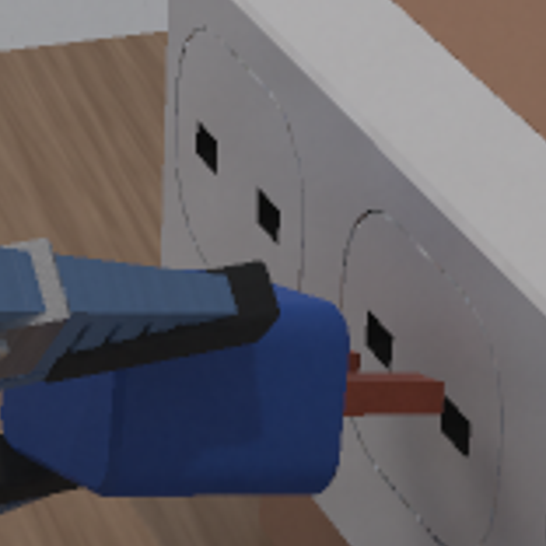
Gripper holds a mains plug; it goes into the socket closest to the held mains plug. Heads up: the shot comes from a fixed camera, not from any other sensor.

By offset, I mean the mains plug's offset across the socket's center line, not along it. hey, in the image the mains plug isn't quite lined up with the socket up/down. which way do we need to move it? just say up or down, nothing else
down

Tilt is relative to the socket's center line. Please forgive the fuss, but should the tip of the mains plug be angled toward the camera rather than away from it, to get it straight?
Yes

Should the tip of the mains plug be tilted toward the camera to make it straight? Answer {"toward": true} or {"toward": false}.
{"toward": true}

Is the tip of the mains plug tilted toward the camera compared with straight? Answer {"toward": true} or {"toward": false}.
{"toward": false}

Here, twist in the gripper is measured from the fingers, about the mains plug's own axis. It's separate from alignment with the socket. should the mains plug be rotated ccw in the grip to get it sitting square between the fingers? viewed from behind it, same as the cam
yes

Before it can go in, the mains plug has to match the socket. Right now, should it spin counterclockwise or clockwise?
clockwise

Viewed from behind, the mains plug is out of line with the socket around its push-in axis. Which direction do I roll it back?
Clockwise

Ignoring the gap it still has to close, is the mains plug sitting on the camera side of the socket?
Yes

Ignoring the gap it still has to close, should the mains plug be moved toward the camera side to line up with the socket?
No

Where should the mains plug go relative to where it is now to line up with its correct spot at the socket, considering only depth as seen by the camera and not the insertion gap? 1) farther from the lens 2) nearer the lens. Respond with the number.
1

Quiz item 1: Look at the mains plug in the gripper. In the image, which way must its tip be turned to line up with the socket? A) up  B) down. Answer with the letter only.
A

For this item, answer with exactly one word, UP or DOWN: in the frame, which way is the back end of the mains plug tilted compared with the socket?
UP

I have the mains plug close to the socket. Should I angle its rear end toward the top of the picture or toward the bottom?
Bottom
